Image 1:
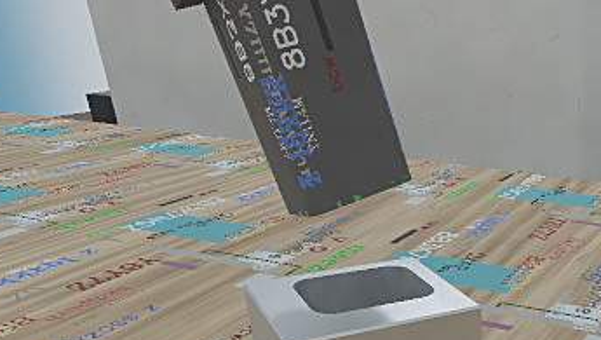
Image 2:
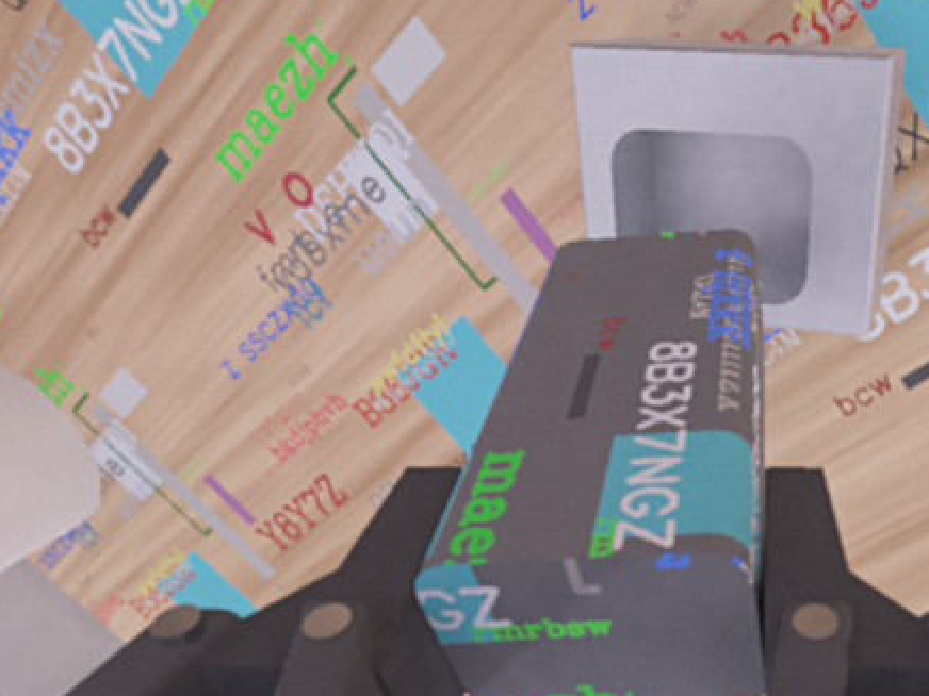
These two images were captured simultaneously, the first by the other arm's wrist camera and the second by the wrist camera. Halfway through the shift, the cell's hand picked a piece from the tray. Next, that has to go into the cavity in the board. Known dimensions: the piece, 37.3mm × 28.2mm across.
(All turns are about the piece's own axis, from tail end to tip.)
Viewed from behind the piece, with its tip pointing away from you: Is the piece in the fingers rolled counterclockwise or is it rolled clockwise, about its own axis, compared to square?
Counterclockwise
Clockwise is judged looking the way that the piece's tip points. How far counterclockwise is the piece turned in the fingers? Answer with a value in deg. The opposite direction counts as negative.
4.3
